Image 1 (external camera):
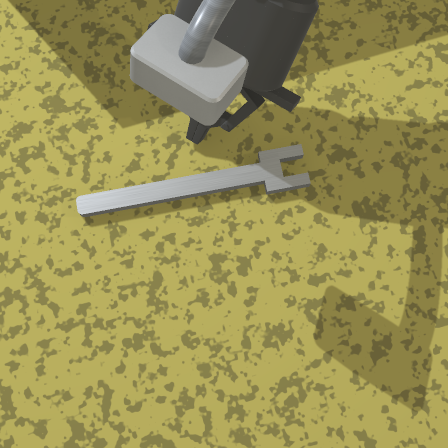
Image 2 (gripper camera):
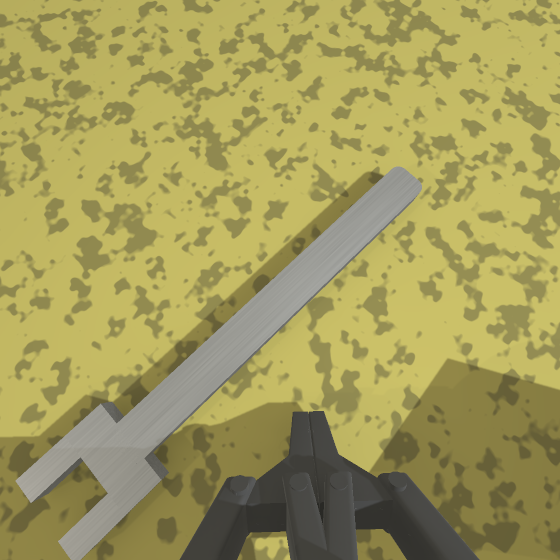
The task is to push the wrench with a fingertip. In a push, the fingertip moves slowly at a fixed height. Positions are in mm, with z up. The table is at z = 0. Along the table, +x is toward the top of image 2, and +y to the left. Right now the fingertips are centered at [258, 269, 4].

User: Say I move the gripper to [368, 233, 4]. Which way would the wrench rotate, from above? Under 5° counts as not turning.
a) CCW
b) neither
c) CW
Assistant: a
